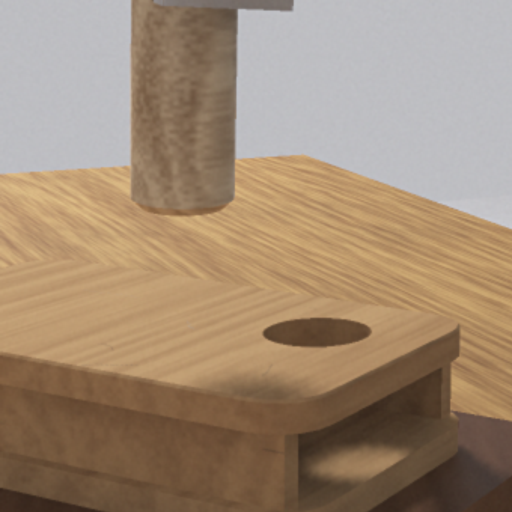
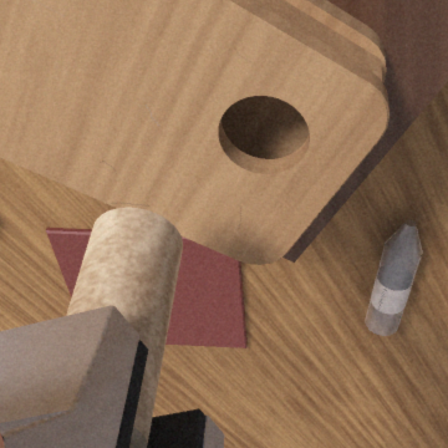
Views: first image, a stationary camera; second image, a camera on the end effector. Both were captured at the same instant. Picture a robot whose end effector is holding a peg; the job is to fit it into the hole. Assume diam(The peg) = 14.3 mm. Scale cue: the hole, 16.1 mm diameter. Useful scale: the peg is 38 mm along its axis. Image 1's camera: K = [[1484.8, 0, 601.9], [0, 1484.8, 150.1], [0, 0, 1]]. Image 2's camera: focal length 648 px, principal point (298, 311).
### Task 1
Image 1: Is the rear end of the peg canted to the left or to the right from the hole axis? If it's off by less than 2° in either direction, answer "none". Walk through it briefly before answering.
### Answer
Leading end at (182, 206)
20 mm back along its center line: (184, 67)
If it were straight, that would be at (181, 66)
The difference has a component of 3.2 px to the right
At about 7.41 px/mm, that's 3.2 / 7.41 = 0.4 mm
Its rear end leans asin(0.4 / 20) = 1° that way, so its leading end points to the left
Final answer: none

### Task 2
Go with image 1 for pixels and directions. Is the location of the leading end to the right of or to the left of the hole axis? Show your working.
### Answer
Leading end at (182, 206), hole at (317, 331)
Gap along the axis ≈ 20.0 mm
Pushed straight in, it lands at (184, 342)
Its miss has a component of 133.6 px to the left
Scale that way ≈ 6.99 px/mm
Offset = 133.6 / 6.99 = 19.1 mm
Final answer: Left

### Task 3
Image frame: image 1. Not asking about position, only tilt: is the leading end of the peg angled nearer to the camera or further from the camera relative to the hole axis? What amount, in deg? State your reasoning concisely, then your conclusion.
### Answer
If it were straight, the peg would be seen about 79° from end-on
It's seen about 76° from end-on
Its rear end leans 79 - 76 = 3° nearer to the camera, so its leading end points further from the camera
Final answer: 3° further

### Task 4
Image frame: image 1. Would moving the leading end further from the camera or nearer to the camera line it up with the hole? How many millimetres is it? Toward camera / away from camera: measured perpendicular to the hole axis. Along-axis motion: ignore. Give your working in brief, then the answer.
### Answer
Image 1: leading end at (182, 206), hole at (317, 331)
Image 2: leading end at (139, 234), hole at (263, 137)
Let g be the gap along the axis, d the offset away from image 1's camera, and s the offset to the right in image 1
s ≈ -19.1 mm
In image 1 it looks 18.2 mm out along the axis: 0.96 g + 0.27 d + 0.01 s = 18.2
In image 2 it looks 18.2 mm out along the axis: 0.57 g - 0.79 d - 0.22 s = 18.2
Solving: g = 20.1 mm, d = -3.2 mm
Final answer: 3.2 mm further
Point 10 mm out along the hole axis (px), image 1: (317, 266)
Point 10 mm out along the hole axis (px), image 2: (258, 172)
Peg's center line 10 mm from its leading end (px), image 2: (128, 281)
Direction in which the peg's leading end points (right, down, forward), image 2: [0.02, -0.79, 0.61]
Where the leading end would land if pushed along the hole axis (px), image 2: (162, 158)

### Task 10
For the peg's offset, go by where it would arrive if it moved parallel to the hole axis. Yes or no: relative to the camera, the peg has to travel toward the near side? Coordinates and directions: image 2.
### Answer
Yes

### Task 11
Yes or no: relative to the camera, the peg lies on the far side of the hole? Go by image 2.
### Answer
Yes
